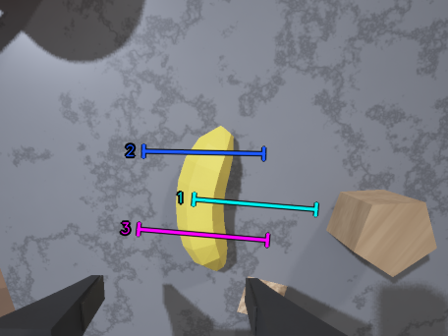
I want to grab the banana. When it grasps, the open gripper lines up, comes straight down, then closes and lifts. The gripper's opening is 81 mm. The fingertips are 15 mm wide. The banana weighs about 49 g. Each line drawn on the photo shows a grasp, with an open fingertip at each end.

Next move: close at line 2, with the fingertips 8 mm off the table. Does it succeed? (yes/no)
yes
